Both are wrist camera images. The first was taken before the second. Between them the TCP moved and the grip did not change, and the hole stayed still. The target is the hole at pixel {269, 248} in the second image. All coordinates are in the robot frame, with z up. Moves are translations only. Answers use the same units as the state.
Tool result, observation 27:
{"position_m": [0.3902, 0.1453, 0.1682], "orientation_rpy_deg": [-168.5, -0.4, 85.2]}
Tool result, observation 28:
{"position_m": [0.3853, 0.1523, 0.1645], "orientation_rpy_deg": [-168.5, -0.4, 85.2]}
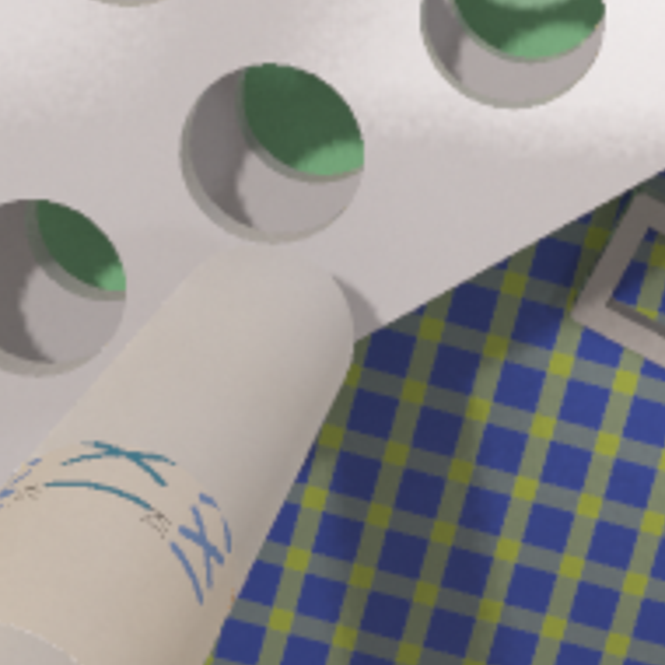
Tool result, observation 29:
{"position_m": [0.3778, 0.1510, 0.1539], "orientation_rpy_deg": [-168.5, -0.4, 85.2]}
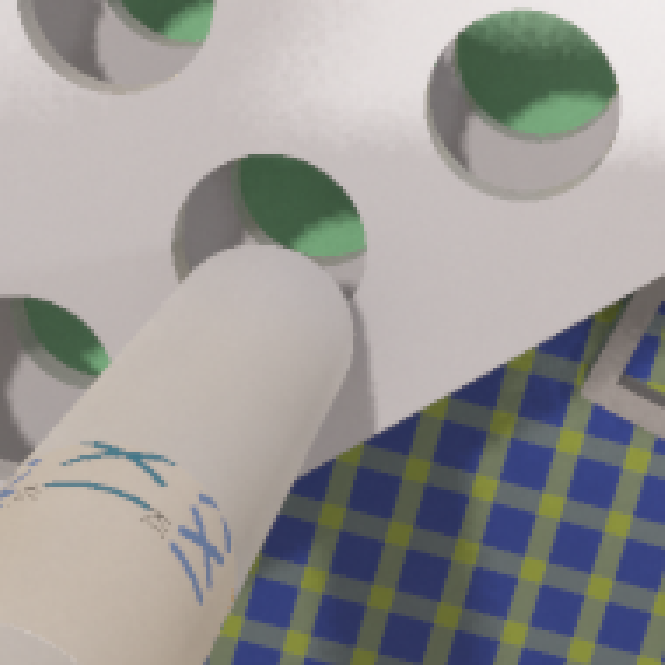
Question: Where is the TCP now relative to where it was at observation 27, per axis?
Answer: [-0.0124, 0.0057, -0.0143]
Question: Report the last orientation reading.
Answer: [-168.5, -0.4, 85.2]
